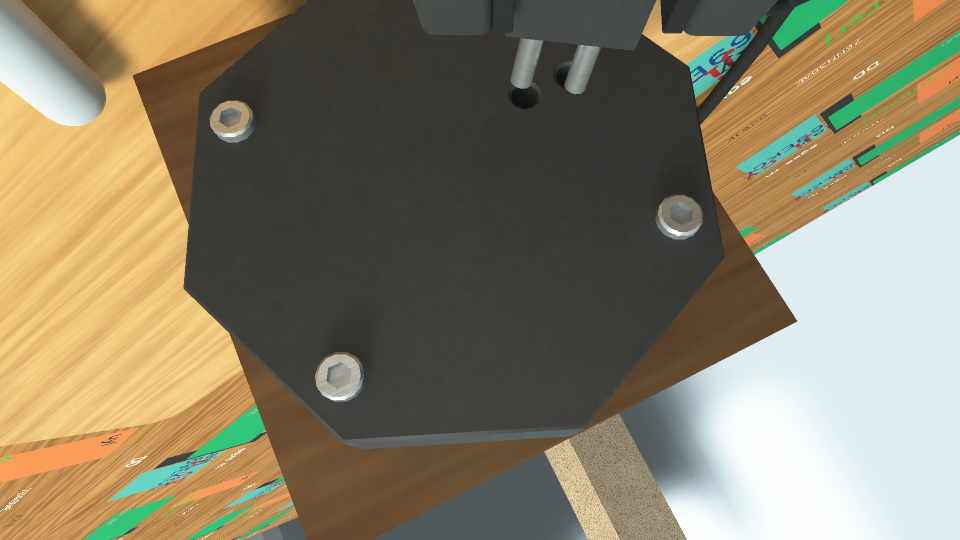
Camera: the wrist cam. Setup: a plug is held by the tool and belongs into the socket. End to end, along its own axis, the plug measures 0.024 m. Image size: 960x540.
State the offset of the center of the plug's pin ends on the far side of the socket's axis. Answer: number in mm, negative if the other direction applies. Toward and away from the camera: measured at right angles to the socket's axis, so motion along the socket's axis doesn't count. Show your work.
Leading end at [548, 83], socket at [547, 85]
Gap along the axis ≈ 6.2 mm
Pushed straight in, it lands at [544, 106]
Its miss has a component of 22.1 px nearer to the camera
Scale that way ≈ 5.58 px/mm
Offset = 22.1 / 5.58 = 4.0 mm
=> -4.0

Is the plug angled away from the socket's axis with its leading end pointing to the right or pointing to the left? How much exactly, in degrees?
left, 6 degrees

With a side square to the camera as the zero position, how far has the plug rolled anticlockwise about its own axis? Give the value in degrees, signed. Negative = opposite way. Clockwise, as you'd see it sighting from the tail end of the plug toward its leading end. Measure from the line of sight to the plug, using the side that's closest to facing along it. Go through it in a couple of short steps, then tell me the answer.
Across its leading end, its midline runs from [511, 79] to [584, 87]
Square to the camera, that would run from [512, 72] to [584, 94]
So it's rolled about 16° anticlockwise
=> 16

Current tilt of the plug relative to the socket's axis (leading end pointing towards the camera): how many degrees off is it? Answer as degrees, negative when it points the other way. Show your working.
If it were straight, the plug would be seen about 34° from end-on
It's seen about 48° from end-on
Its tail end leans 48 - 34 = 14° further from the camera, so its leading end points nearer to the camera
=> 14

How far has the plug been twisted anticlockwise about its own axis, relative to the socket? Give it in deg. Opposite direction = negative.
-26

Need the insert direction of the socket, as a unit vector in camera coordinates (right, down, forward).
[0.00, 0.31, 0.95]

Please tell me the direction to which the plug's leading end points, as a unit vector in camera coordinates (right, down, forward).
[-0.14, 0.50, 0.85]
